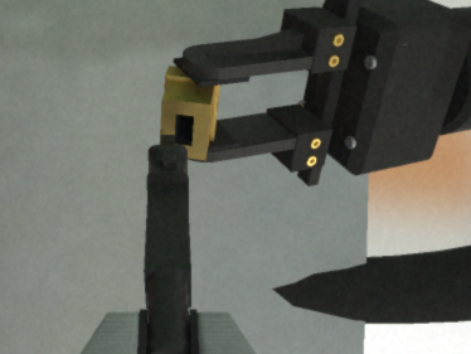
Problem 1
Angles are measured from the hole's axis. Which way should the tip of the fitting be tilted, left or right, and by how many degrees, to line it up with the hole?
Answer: Right, 9.7 degrees
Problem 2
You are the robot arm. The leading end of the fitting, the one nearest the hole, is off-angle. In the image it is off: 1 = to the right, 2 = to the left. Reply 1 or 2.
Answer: 2
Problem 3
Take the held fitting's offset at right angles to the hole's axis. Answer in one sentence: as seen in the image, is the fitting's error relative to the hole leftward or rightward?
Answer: Its error is leftward.
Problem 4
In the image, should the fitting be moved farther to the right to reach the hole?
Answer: Yes
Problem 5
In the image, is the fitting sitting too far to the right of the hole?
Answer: No
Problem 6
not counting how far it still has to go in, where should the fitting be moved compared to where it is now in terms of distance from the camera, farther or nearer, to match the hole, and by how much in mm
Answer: nearer, 3.4 mm
